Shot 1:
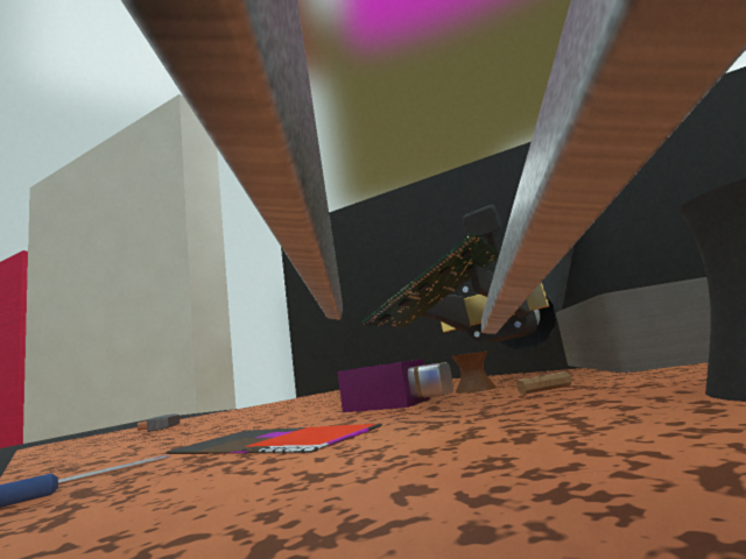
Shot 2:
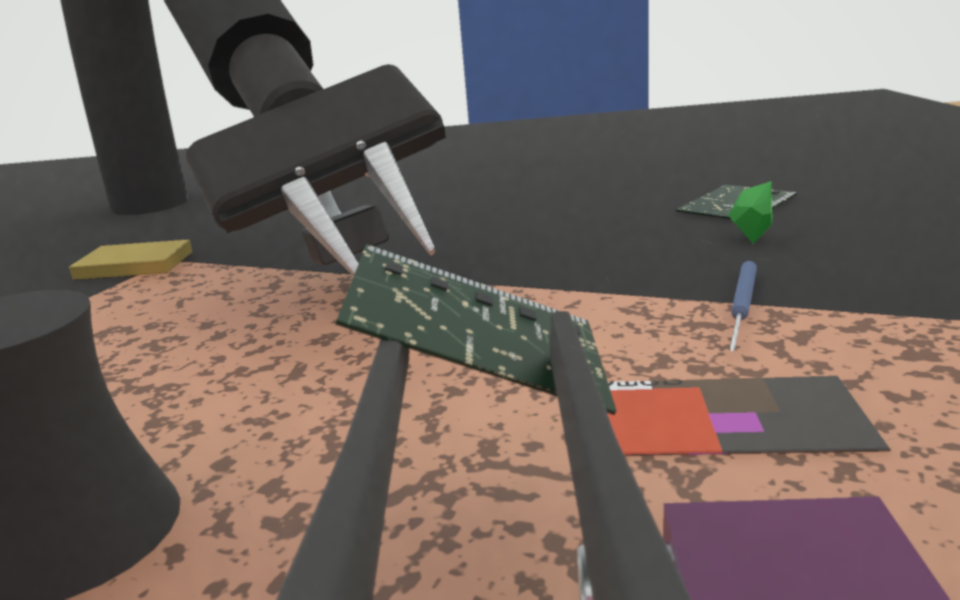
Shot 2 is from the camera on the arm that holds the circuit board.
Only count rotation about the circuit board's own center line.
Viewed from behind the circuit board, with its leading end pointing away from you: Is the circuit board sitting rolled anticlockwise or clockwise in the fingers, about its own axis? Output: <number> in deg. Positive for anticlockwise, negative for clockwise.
-21.1
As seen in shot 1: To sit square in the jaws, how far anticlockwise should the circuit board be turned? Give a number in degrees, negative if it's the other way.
-21.1
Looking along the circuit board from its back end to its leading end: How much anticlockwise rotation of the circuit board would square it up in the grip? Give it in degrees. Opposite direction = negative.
21.1
